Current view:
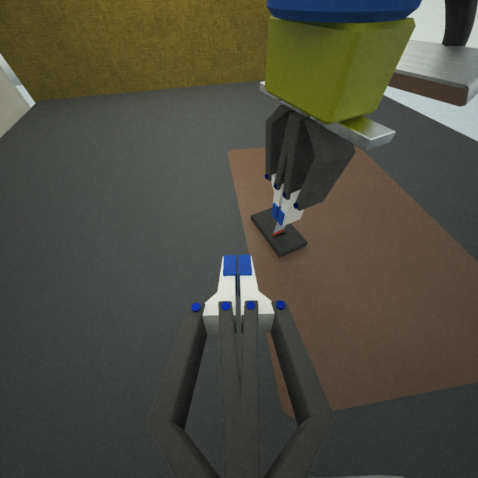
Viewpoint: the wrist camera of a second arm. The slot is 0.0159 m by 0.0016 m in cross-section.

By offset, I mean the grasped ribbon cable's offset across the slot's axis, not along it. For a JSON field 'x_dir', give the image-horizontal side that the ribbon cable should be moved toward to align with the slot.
right
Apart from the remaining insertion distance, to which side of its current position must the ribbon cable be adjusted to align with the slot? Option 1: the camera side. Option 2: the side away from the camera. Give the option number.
2
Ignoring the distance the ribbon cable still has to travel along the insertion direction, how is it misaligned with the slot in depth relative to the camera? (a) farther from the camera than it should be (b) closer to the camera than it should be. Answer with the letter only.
b
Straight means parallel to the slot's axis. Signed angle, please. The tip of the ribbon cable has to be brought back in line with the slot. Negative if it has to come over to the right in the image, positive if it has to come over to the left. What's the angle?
-5°
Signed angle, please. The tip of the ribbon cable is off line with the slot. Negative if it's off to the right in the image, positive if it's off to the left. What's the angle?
5°
